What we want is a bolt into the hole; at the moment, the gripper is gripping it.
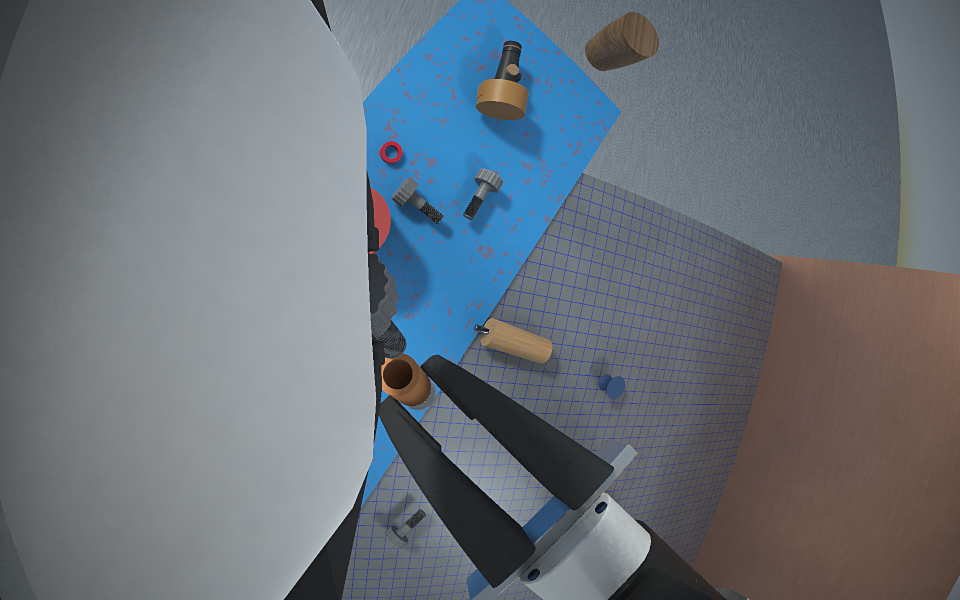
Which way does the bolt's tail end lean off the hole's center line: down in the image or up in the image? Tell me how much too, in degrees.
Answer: up, 3°
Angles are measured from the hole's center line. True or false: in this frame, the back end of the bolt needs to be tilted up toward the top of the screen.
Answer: False
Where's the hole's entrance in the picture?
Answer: (397, 374)
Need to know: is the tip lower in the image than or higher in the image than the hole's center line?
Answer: higher
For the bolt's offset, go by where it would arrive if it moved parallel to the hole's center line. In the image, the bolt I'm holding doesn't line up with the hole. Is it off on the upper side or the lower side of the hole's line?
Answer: upper
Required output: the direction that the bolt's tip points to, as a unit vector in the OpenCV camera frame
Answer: [0.11, 0.41, 0.90]
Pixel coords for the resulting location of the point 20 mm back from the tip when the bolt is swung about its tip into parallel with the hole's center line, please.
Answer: (376, 326)
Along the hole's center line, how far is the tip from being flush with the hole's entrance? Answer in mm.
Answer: 8.7 mm
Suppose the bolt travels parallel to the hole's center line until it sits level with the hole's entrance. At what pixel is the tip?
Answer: (398, 352)
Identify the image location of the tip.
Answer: (392, 345)
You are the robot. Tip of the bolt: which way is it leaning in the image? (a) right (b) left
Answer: a
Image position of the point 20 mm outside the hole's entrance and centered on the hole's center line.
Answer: (382, 360)
